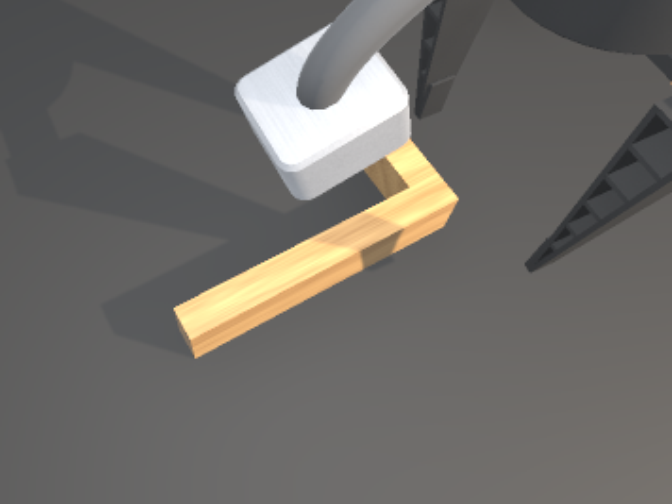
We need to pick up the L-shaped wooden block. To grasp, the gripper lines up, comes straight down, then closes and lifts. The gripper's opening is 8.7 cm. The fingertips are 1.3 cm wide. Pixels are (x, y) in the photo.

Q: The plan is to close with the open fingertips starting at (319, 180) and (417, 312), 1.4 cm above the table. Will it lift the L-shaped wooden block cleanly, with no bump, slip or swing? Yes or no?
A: Yes
